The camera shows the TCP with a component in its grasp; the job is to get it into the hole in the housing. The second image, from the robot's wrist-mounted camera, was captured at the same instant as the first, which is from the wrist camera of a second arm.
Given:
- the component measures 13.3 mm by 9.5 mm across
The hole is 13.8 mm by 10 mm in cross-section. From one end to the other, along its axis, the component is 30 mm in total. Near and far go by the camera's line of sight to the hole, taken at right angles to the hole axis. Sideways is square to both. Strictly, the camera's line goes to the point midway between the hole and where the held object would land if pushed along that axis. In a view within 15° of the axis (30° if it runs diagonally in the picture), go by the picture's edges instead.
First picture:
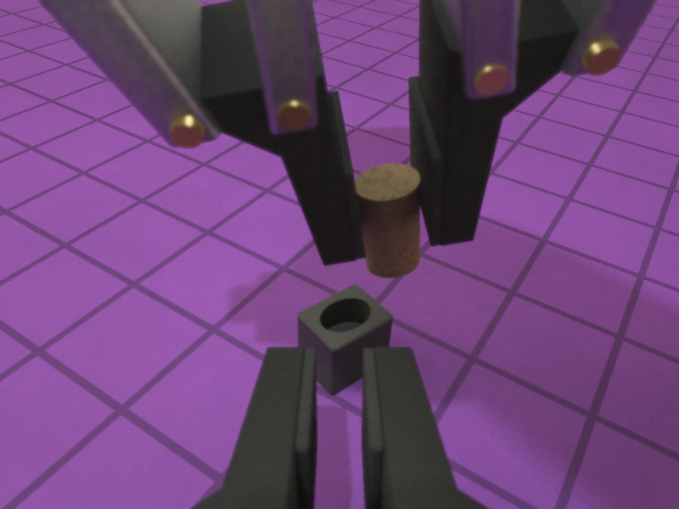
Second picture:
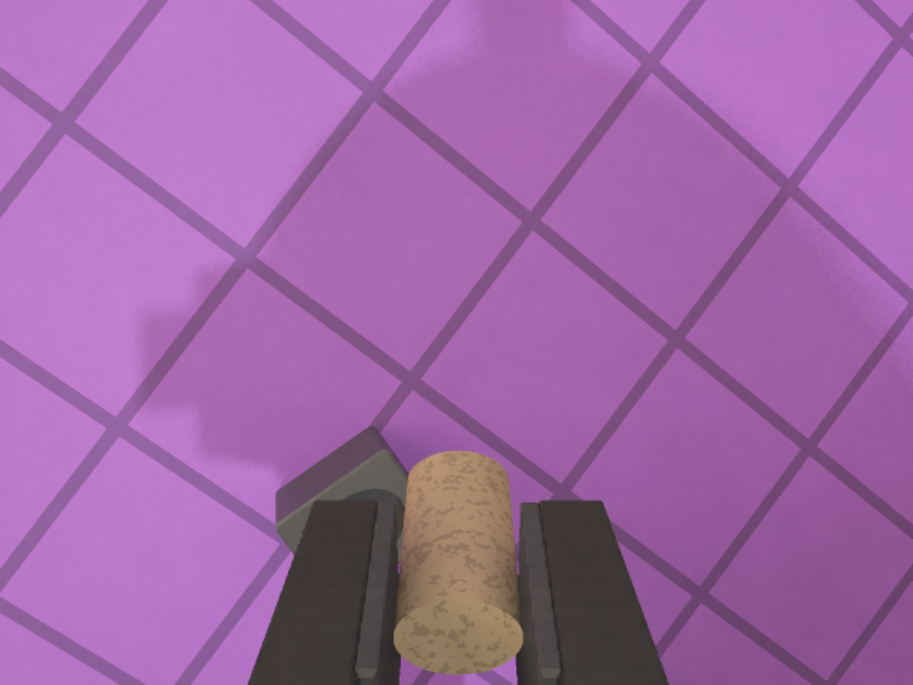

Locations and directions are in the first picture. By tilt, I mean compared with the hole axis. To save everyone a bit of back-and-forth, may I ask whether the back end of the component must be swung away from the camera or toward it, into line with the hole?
Away

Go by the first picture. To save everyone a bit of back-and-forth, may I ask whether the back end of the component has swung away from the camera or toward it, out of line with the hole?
Toward

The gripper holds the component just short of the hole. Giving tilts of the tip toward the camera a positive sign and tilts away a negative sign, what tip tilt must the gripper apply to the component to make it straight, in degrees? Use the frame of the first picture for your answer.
+18.6°

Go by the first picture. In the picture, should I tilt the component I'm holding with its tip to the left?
Yes

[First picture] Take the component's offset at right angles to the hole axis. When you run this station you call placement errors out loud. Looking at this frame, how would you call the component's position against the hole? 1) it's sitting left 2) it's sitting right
2

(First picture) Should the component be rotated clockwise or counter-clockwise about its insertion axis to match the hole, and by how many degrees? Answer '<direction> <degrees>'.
counter-clockwise 32.0

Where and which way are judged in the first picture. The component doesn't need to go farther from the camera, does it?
No, it doesn't.

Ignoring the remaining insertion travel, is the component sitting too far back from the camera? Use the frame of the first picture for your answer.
Yes.

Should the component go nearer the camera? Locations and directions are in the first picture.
Yes
